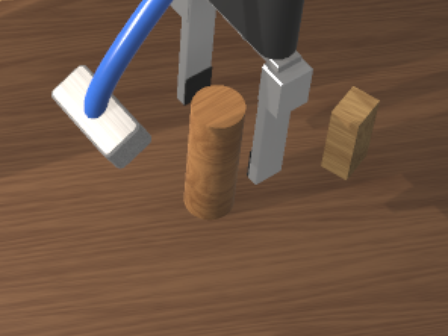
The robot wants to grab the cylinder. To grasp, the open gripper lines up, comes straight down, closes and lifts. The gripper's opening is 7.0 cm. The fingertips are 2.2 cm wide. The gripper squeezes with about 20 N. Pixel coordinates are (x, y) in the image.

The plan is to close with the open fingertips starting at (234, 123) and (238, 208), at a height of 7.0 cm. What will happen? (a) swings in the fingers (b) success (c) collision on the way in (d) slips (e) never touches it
c
